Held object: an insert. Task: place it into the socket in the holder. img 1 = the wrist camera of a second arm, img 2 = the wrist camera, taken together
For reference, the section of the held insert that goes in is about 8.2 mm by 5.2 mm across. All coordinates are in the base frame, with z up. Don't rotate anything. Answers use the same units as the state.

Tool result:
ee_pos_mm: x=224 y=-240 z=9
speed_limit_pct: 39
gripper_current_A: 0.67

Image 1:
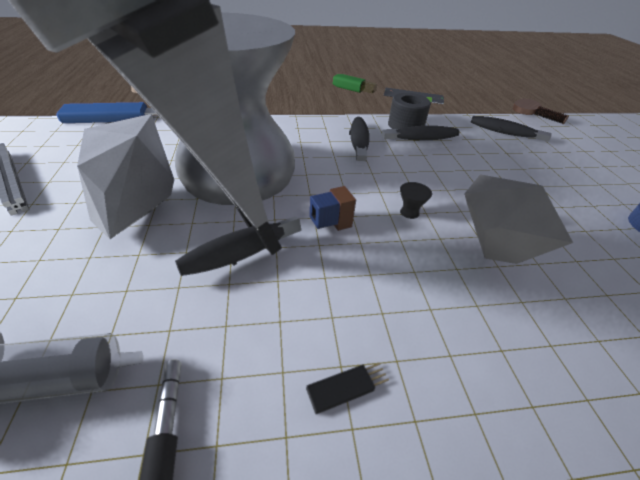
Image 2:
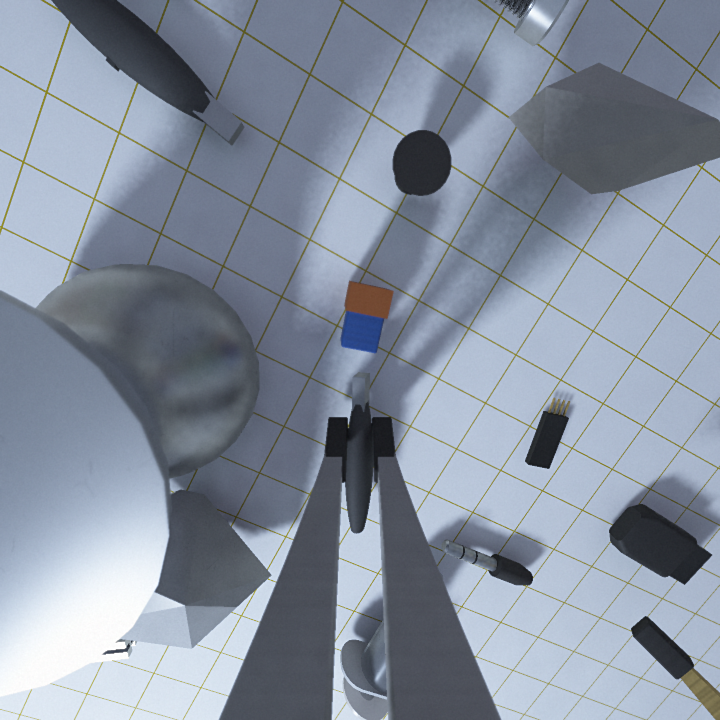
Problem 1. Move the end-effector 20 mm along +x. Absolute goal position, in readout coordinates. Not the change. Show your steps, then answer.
Now at x=224 y=-240 z=9
Move by x=20 y=0 z=0
x: 224 + 20 = 244
y: -240 + 0 = -240
z: 9 + 0 = 9
Answer: x=244 y=-240 z=9
